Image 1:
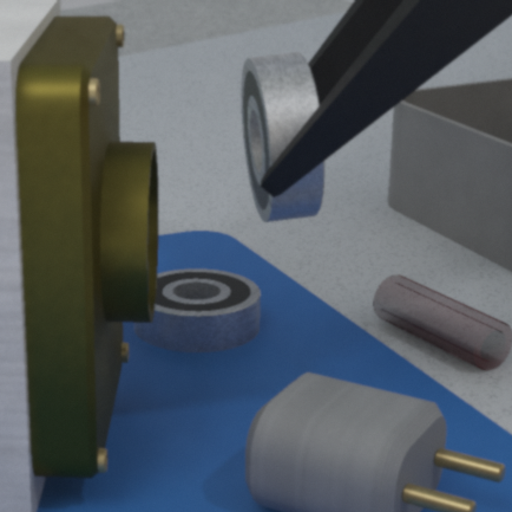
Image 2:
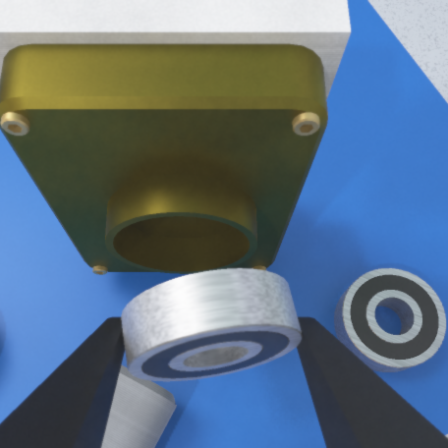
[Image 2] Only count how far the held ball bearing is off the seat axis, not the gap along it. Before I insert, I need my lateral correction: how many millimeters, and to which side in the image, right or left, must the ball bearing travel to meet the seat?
6 mm, left

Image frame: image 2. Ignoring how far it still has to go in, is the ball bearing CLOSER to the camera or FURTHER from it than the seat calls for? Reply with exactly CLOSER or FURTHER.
CLOSER

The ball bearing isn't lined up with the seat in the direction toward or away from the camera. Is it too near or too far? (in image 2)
Too near

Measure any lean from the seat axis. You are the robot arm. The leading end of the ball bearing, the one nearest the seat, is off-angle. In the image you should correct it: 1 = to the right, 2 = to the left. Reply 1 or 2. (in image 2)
1

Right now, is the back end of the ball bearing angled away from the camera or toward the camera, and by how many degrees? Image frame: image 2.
Toward the camera, 5.0 degrees

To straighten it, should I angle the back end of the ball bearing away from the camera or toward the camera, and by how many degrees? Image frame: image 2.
Away from the camera, 5.0 degrees
